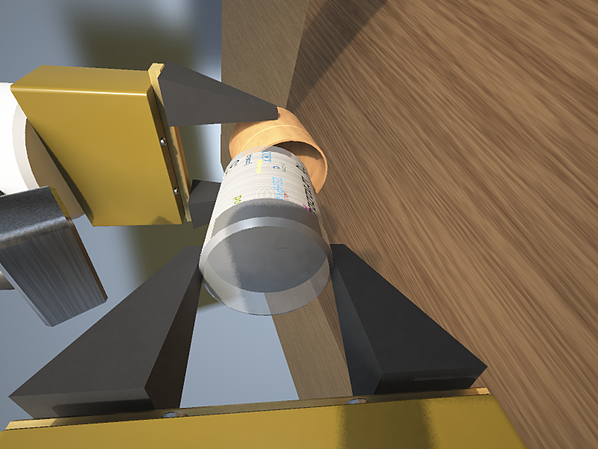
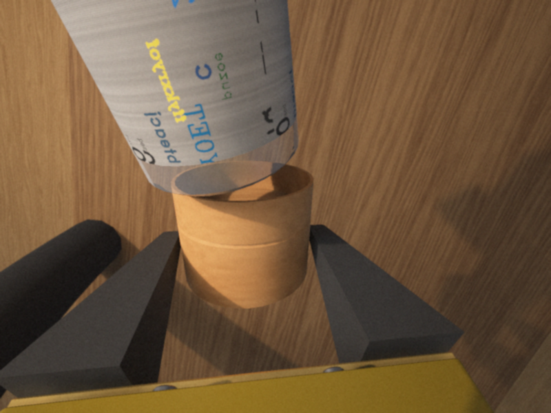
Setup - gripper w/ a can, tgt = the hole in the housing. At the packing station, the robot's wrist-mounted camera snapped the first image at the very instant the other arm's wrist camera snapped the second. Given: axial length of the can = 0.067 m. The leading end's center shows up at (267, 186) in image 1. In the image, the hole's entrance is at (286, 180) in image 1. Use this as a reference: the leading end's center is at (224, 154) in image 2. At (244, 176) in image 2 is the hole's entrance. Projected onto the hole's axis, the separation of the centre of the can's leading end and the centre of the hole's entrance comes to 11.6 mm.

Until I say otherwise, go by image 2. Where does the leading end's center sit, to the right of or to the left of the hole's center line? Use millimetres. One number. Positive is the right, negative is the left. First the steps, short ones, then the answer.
Leading end at (224, 154), hole at (244, 176)
Gap along the axis ≈ 11.6 mm
Pushed straight in, it lands at (227, 189)
Its miss has a component of 17.7 px to the left
Scale that way ≈ 2.78 px/mm
Offset = 17.7 / 2.78 = 6.4 mm
Final answer: -6.4

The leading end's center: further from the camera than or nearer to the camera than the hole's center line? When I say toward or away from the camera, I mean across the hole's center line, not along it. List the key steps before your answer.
Image 2: leading end at (224, 154), hole at (244, 176)
Image 1: leading end at (267, 186), hole at (286, 180)
Let g be the gap along the axis, d the offset away from image 2's camera, and s the offset to the right in image 2
s ≈ -6.4 mm
In image 2 it looks 7.0 mm out along the axis: 0.96 g + 0.28 d + 0.01 s = 7.0
In image 1 it looks -10.8 mm across the axis (right is positive): 0.91 d - 0.41 s = -10.8
Solving: g = 11.7 mm, d = -14.8 mm
Final answer: Nearer

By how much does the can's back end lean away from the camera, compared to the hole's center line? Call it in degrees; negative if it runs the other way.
-15
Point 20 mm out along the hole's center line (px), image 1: (297, 201)
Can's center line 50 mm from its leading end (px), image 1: (267, 245)
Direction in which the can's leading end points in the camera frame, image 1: [-0.09, -0.58, 0.81]
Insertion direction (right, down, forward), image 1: [-0.33, -0.70, 0.64]
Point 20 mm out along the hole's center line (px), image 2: (242, 122)
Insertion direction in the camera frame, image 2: [-0.01, 0.92, 0.40]
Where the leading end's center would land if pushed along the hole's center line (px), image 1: (262, 174)

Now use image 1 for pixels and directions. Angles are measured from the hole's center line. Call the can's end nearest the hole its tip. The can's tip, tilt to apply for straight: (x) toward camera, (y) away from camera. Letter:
x

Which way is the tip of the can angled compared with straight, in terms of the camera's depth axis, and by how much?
Away from the camera, 16°
